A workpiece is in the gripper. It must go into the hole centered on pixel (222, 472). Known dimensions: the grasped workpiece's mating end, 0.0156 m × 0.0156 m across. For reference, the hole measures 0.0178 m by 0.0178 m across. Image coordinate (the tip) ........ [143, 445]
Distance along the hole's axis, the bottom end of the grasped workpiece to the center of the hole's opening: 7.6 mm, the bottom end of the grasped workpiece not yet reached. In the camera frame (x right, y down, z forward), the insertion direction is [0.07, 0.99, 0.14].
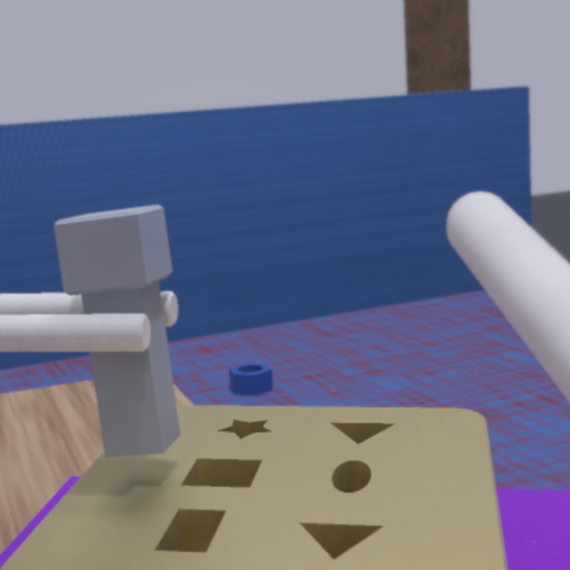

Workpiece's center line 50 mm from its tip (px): [116, 255]

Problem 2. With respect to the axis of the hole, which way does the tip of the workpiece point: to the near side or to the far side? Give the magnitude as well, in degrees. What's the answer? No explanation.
Near side, 5 deg
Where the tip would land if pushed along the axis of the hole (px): [145, 473]

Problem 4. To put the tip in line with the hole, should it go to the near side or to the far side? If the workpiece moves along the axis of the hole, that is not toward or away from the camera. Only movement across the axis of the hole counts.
Near side

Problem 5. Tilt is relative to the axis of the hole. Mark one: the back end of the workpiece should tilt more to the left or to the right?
right

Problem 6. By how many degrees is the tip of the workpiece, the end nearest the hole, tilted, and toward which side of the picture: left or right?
4° to the right

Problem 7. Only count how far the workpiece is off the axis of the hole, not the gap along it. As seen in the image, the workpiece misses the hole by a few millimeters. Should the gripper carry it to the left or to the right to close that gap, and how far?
To the right, 19.8 mm

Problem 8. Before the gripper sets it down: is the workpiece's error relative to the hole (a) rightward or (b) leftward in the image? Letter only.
b
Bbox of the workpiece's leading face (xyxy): [105, 434, 180, 457]

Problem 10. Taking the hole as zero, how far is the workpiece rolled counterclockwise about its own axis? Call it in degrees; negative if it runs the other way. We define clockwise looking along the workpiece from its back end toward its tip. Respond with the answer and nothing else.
-1

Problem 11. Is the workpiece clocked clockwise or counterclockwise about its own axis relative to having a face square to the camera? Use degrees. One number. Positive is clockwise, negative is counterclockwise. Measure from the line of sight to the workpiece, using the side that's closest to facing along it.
20
